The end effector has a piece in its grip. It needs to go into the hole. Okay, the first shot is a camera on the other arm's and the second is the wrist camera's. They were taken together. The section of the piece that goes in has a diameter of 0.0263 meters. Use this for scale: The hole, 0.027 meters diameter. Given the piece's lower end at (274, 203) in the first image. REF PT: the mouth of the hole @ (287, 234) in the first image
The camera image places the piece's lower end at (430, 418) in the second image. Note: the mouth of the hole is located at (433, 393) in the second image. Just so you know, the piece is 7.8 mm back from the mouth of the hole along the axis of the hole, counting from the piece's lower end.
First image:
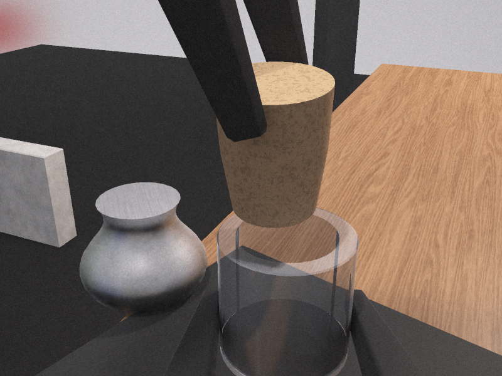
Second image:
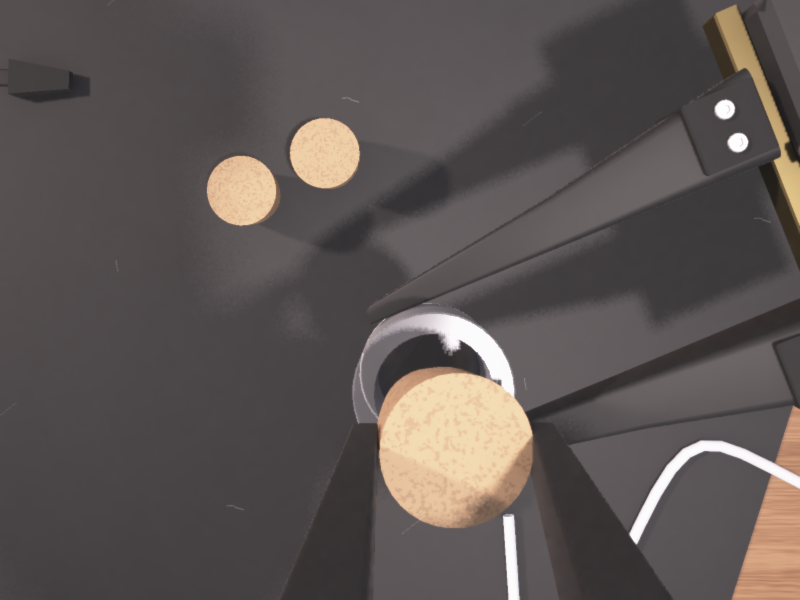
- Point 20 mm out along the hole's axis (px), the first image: (289, 163)
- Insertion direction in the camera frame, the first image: [0.00, 0.90, 0.43]
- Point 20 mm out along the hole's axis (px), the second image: (437, 409)
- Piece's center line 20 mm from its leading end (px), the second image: (445, 436)
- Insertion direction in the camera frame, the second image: [0.00, -0.05, 1.00]
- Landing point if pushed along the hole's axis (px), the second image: (429, 411)
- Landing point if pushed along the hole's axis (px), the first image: (273, 229)

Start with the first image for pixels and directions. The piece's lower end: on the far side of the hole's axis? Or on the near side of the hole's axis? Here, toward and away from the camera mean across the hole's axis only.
Far side

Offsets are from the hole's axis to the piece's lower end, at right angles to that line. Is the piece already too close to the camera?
No

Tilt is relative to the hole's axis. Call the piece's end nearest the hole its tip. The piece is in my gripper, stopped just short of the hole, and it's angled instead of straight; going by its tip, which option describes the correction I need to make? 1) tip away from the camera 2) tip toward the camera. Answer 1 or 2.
2

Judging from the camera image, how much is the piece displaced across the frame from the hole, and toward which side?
3.6 mm toward the left

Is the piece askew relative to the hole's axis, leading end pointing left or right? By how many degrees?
1° right

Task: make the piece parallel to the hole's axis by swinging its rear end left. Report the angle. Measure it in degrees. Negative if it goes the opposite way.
-1

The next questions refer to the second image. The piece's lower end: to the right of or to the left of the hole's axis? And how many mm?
1.0 mm left

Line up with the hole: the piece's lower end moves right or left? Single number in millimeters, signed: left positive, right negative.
-1.0
